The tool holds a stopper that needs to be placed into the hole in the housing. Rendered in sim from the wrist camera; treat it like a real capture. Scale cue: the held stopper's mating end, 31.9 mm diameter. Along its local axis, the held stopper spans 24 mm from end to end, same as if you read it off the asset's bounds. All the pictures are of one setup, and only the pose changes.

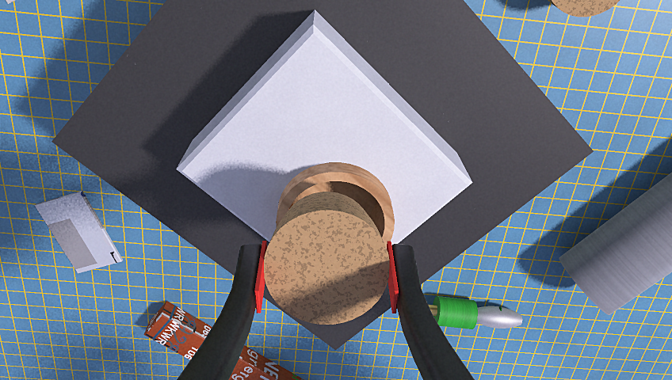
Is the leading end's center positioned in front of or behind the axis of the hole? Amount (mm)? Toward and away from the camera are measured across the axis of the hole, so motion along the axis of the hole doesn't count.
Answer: in front, 2.1 mm
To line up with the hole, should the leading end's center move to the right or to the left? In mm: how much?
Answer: right, 2.9 mm
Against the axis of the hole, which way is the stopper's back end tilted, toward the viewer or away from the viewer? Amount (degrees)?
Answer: toward, 9.2°
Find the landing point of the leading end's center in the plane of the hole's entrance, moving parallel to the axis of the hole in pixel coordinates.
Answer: [326, 219]

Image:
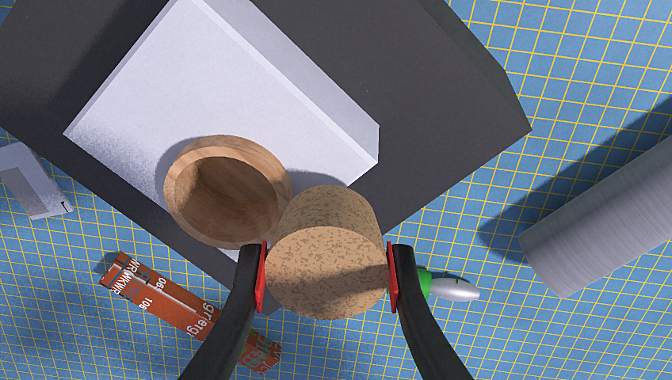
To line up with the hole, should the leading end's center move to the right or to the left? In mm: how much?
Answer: left, 31.9 mm
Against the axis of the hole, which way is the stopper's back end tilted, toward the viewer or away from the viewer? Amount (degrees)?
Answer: toward, 1.1°
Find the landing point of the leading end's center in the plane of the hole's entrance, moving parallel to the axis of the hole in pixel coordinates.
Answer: [329, 221]

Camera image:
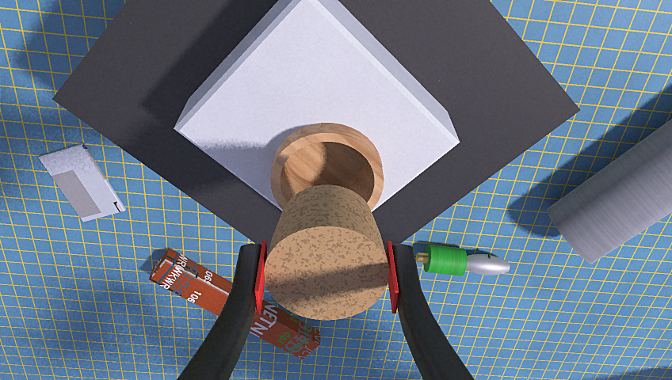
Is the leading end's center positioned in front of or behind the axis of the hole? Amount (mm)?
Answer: 0.0 mm
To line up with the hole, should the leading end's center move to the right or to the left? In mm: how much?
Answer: 0.0 mm
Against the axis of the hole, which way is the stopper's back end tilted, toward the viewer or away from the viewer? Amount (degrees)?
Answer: 0.0°
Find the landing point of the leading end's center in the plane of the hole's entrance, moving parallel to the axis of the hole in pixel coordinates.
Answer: [327, 183]

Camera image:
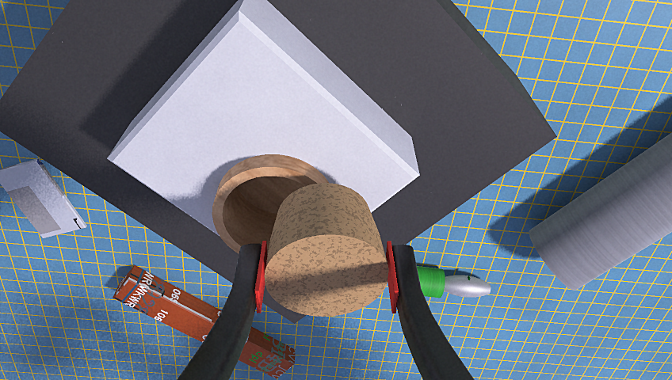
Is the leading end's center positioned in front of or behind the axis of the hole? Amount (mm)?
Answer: in front, 4.8 mm
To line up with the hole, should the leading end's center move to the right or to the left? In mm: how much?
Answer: left, 15.1 mm
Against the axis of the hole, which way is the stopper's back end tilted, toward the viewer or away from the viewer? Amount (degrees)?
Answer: away, 5.6°
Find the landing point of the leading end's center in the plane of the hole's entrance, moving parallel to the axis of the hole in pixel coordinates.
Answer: [324, 211]

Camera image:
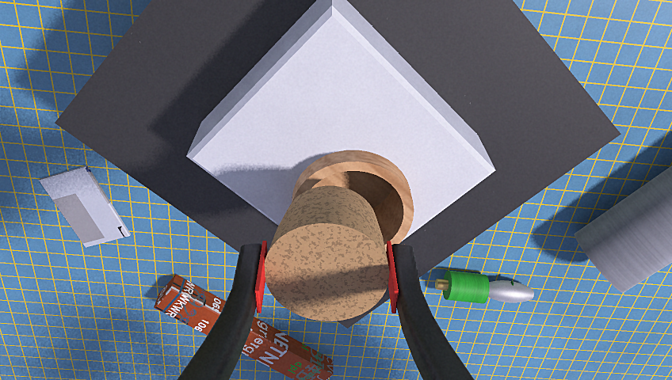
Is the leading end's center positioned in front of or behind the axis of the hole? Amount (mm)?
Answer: behind, 0.1 mm
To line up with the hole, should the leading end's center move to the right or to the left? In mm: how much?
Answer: right, 6.8 mm
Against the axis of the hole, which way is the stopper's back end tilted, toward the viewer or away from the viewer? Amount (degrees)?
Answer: toward, 1.6°
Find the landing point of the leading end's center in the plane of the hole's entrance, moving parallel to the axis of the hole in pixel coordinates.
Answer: [330, 216]

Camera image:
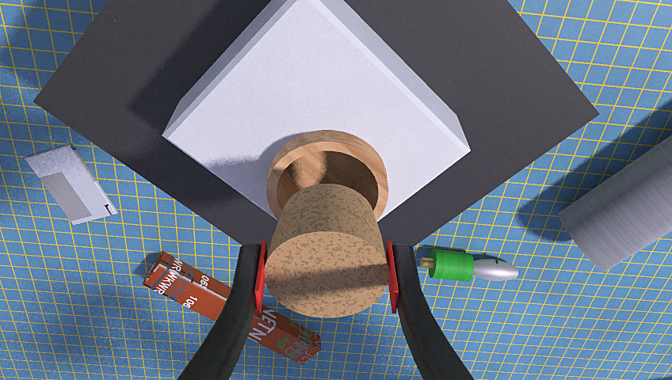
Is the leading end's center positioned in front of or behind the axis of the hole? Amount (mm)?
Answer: behind, 2.9 mm
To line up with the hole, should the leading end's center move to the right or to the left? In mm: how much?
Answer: left, 0.2 mm
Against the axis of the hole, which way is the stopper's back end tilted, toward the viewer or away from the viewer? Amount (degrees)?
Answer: away, 3.0°
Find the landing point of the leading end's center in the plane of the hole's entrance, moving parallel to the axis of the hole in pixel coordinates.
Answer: [328, 202]

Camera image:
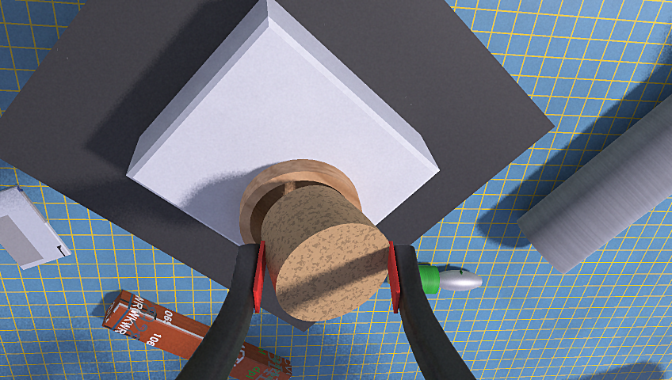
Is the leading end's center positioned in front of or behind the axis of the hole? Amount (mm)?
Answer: in front, 2.4 mm
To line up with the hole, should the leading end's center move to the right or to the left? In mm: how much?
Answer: left, 1.2 mm
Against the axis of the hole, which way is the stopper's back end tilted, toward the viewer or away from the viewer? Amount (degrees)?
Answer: away, 2.1°
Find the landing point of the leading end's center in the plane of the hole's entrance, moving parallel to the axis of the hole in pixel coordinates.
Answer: [305, 217]
